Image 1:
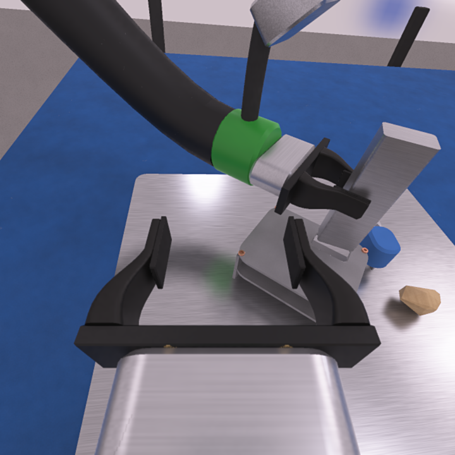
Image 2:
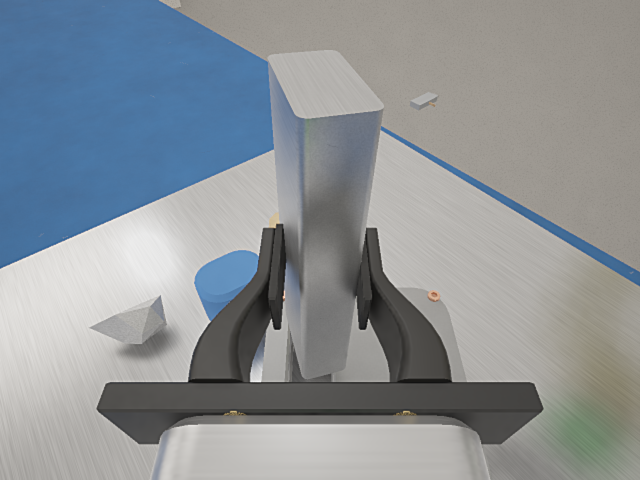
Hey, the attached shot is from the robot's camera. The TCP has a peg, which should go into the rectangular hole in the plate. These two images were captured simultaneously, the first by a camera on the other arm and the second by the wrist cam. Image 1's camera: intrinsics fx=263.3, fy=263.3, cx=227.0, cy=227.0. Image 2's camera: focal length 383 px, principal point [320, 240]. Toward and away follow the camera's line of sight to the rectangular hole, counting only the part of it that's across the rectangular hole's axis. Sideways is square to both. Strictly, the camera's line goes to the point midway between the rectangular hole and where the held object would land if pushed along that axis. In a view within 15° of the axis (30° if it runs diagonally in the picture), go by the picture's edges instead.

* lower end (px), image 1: [335, 239]
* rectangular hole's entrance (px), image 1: [331, 246]
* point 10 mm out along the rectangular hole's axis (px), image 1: [335, 239]
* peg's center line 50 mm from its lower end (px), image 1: [363, 200]
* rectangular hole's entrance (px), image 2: [310, 351]
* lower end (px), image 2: [314, 337]
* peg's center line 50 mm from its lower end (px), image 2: [316, 254]
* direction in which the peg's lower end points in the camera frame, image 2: [-0.02, 0.71, 0.71]
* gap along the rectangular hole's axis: 12.7 mm
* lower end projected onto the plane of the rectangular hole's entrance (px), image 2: [314, 352]
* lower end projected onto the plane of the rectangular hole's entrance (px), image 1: [330, 247]

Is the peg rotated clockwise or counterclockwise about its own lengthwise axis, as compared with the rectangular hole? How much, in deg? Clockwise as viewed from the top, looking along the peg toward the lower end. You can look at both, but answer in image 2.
counterclockwise, 16 deg

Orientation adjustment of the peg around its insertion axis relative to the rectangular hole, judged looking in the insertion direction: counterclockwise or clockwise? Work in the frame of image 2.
clockwise

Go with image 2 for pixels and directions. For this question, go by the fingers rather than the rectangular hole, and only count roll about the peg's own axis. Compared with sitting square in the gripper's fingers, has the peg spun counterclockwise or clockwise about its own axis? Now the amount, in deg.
counterclockwise, 16 deg

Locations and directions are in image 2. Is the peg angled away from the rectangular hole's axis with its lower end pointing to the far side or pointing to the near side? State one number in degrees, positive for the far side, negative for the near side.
-3

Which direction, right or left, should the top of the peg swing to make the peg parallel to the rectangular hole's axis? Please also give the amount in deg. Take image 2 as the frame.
left, 1 deg
